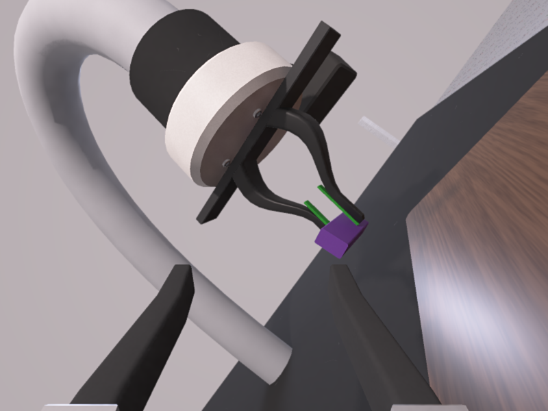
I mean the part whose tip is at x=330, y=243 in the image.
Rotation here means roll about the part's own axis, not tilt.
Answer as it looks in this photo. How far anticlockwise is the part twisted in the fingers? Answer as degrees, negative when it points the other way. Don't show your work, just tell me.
14
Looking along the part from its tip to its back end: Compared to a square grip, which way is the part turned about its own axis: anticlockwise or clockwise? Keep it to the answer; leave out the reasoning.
Anticlockwise
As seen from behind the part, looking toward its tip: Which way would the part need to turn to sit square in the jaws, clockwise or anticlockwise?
Anticlockwise
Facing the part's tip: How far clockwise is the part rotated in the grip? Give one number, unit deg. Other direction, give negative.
-14
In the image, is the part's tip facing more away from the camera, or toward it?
Toward
